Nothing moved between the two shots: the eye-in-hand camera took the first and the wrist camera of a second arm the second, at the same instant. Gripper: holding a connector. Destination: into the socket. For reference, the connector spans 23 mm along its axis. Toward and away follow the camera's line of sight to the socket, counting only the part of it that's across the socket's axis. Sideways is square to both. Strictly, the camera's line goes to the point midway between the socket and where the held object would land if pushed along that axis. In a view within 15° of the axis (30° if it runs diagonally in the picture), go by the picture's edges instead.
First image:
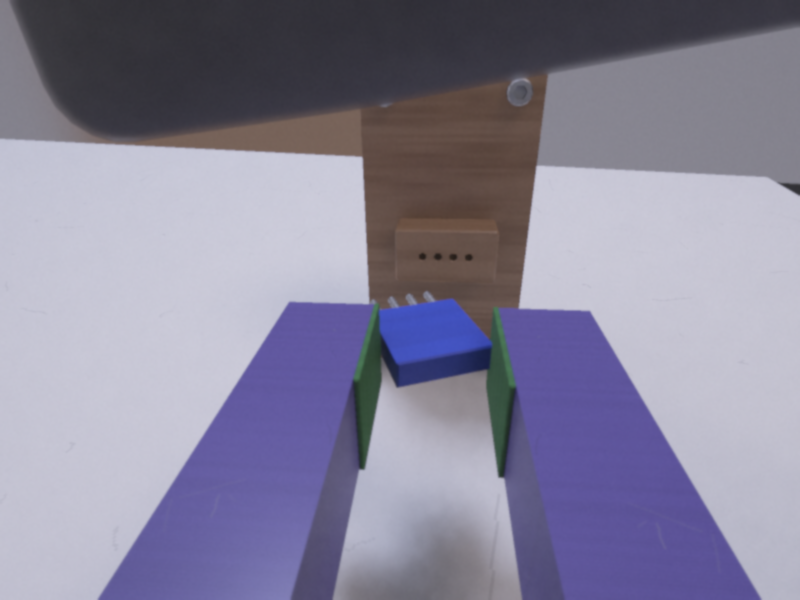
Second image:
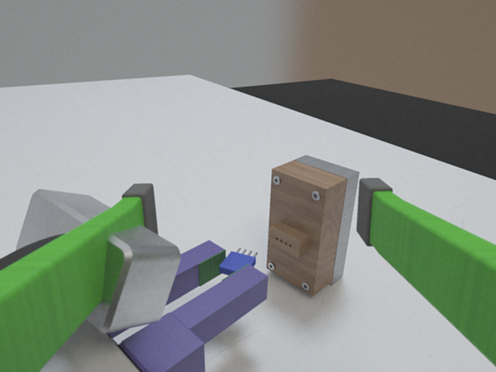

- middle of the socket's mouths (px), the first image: [445, 257]
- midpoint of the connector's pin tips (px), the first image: [400, 298]
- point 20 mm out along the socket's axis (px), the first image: [446, 297]
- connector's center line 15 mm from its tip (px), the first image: [428, 340]
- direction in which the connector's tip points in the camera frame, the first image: [-0.29, -0.44, 0.85]
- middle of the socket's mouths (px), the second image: [283, 242]
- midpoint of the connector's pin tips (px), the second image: [248, 250]
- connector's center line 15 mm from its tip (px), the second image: [237, 265]
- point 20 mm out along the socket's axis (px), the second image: [260, 256]
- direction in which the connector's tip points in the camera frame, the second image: [0.38, -0.39, 0.84]
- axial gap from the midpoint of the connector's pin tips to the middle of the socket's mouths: 21.3 mm
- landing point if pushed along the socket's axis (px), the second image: [272, 236]
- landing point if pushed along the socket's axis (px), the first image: [408, 256]
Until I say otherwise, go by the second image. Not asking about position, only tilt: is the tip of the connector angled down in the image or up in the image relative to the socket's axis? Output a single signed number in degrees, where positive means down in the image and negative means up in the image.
-16
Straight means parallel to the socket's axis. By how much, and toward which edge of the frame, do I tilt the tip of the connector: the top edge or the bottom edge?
16° toward the bottom edge
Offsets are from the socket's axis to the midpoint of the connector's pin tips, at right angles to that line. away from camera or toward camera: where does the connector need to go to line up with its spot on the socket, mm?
toward camera, 5.9 mm
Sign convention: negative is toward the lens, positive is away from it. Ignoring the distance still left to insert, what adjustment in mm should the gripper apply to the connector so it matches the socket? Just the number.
-5.9
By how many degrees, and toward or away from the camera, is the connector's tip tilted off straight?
15 degrees, away from the camera.
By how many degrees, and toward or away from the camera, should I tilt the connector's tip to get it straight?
15 degrees, toward the camera.
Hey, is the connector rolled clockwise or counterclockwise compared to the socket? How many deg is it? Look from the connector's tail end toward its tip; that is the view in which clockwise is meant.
0°
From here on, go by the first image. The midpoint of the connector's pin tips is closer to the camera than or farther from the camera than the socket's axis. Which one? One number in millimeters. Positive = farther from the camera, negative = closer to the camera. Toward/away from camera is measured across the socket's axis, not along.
0.4
